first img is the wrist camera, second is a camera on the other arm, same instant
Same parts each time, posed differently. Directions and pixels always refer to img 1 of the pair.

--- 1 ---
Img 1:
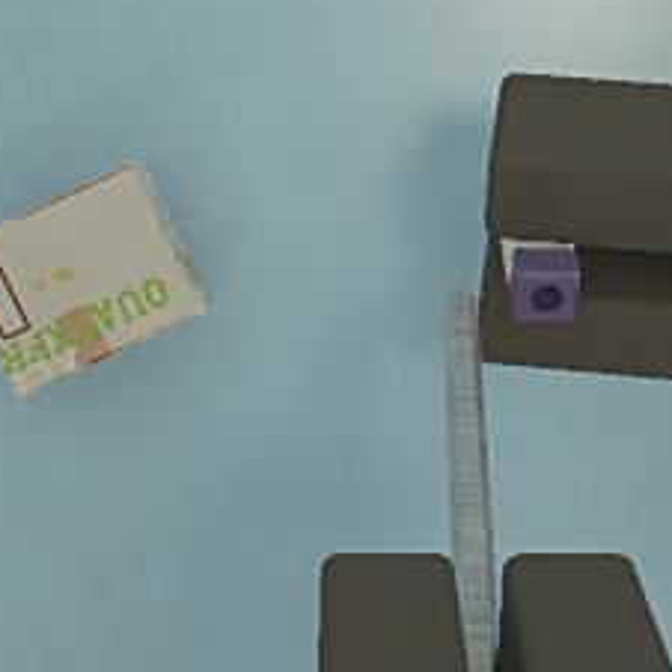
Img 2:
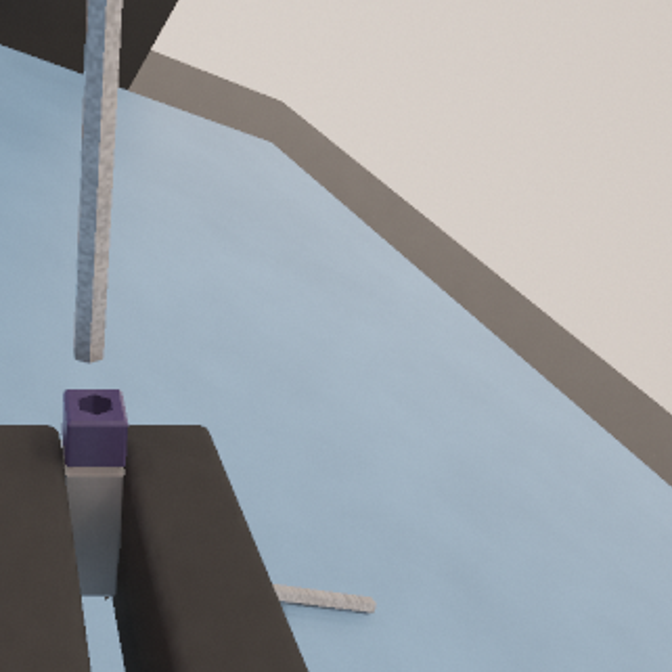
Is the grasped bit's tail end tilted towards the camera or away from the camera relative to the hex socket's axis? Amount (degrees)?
0°
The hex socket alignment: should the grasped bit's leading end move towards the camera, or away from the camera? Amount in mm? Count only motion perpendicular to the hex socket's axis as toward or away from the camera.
away, 1.7 mm
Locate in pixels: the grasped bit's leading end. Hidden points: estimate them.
(459, 299)
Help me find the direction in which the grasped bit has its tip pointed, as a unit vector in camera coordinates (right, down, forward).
[0.01, -0.56, 0.83]

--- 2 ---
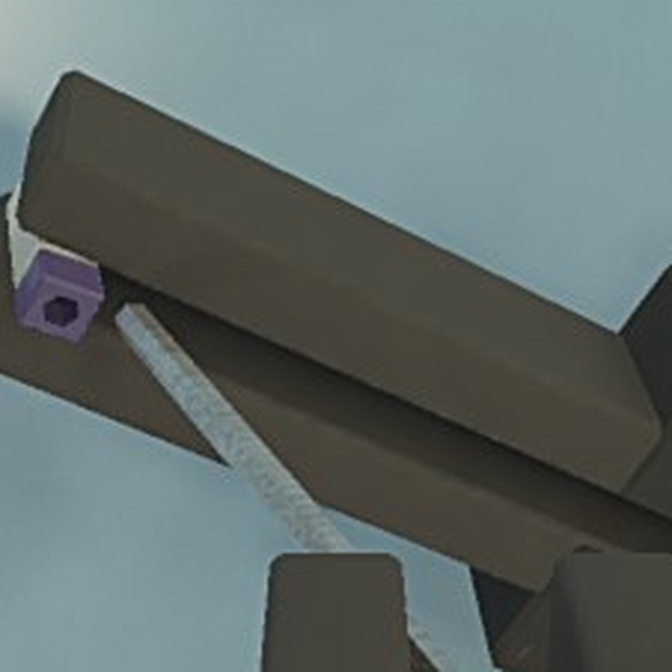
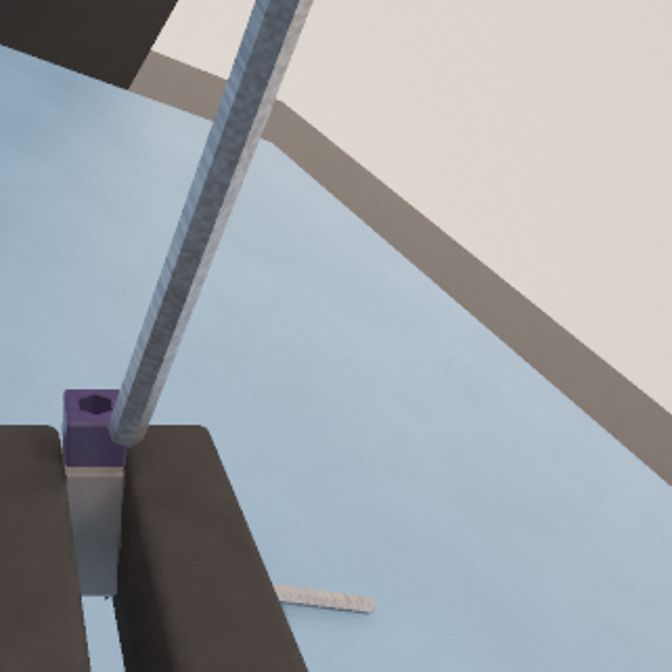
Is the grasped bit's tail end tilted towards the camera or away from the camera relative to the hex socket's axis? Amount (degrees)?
away, 3°
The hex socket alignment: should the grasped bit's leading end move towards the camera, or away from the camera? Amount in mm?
towards, 1.5 mm
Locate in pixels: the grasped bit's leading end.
(129, 317)
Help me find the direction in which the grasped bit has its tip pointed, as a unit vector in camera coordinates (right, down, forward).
[-0.54, -0.53, 0.66]

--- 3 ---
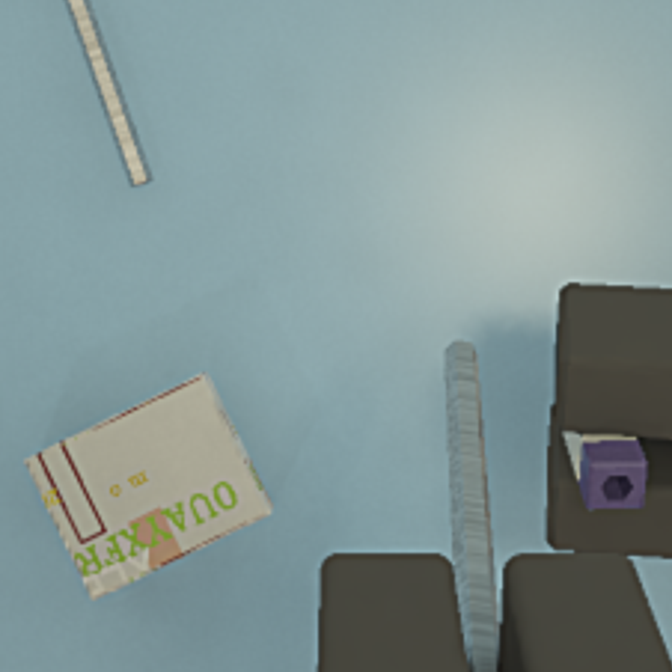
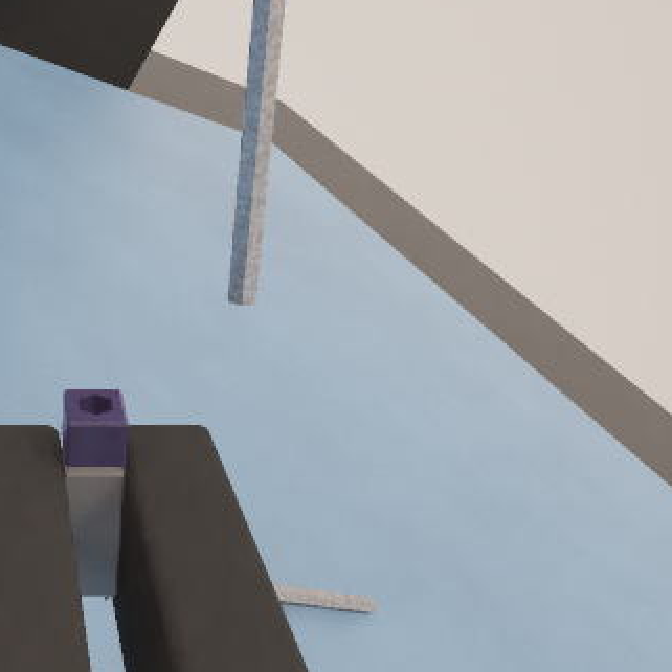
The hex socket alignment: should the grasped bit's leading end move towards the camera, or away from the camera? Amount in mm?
away, 23.3 mm
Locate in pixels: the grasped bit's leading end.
(460, 353)
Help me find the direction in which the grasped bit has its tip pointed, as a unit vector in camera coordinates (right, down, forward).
[0.01, -0.45, 0.89]

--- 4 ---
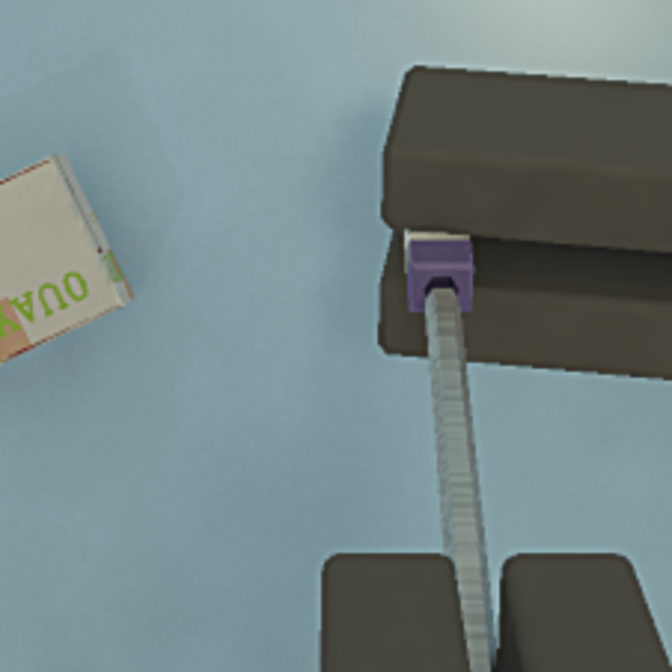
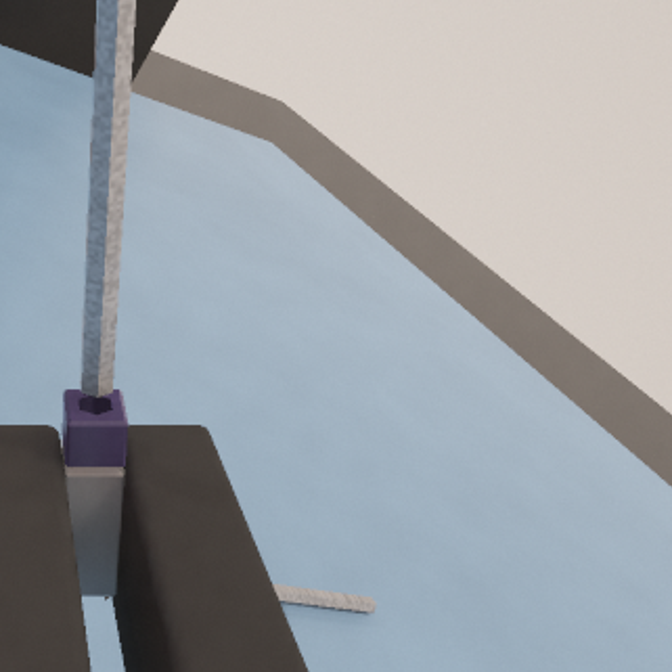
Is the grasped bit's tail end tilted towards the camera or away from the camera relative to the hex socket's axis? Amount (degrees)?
0°
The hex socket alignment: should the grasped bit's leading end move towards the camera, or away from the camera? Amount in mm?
0.0 mm
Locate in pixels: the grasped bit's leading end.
(442, 299)
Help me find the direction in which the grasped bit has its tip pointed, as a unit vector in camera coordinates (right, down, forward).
[-0.02, -0.56, 0.83]

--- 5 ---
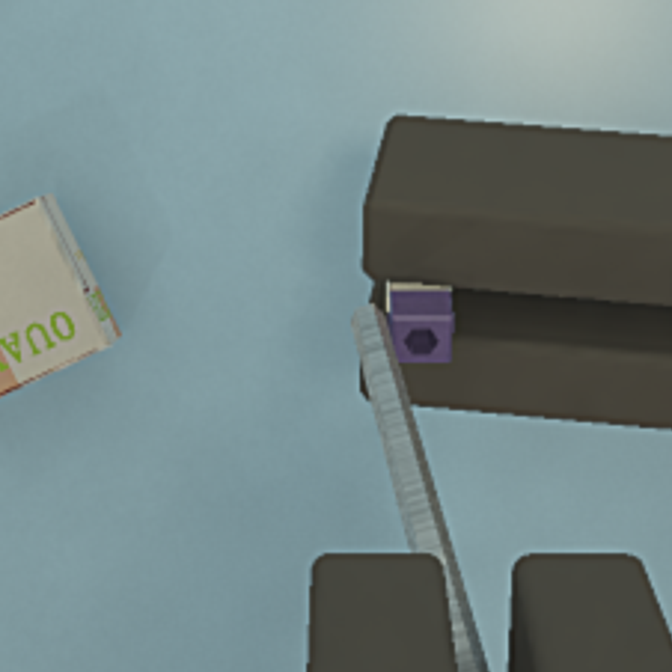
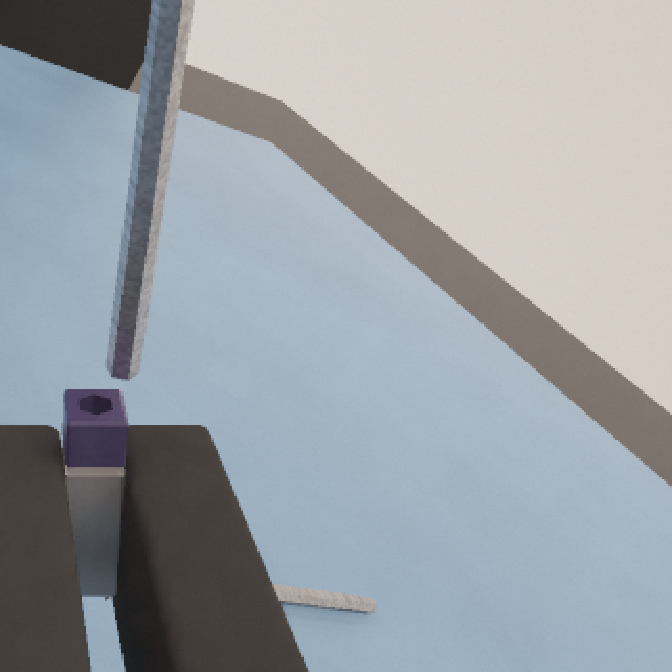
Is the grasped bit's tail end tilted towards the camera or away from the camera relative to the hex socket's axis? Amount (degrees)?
towards, 2°
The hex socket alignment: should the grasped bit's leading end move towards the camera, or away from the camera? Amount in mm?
away, 3.7 mm
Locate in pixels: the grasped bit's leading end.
(366, 317)
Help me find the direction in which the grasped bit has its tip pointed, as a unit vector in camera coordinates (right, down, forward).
[-0.15, -0.53, 0.84]
